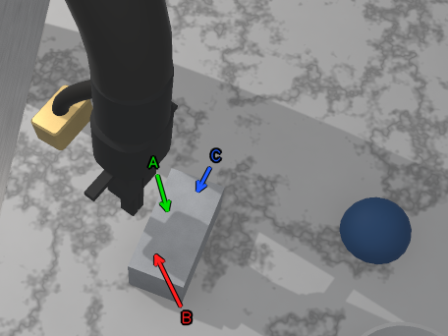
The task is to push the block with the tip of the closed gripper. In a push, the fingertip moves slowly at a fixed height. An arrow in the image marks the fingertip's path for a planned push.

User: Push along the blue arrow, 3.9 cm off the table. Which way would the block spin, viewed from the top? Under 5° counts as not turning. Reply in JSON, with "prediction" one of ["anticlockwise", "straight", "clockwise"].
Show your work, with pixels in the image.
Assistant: The push goes from (209, 168) to (198, 190).
In the image, it goes mostly down.
The center of mass is at (176, 235). Projected to the push's height, it's at (177, 229).
The push's line passes through the center of mass.
Pushing down, through the center of mass, slides it with almost no turn.
Answer: {"prediction": "straight"}
